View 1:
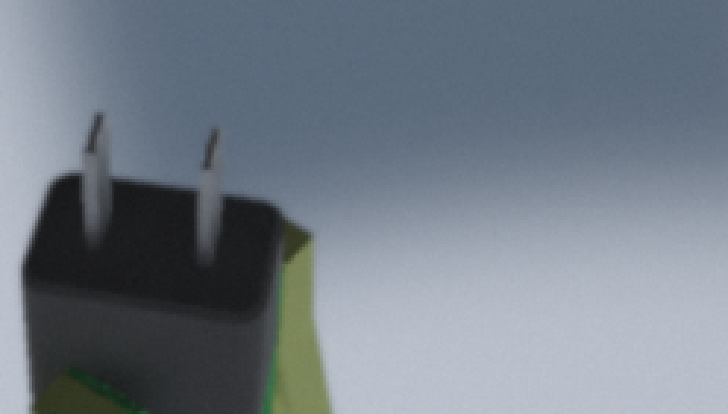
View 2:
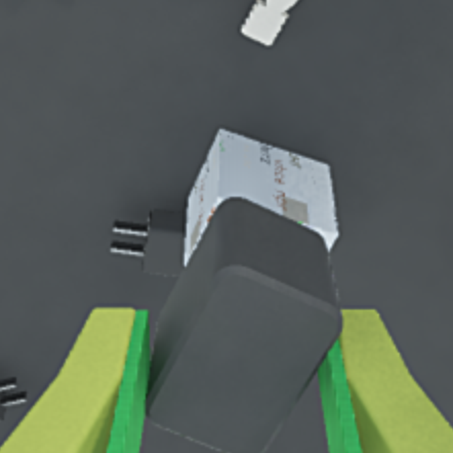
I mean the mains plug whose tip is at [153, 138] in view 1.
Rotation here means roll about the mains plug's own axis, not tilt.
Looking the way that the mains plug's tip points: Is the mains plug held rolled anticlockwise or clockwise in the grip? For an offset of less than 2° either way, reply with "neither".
clockwise
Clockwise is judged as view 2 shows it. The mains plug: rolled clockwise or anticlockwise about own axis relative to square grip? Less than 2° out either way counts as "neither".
clockwise
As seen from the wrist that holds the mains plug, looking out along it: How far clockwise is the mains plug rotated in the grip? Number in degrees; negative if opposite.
26
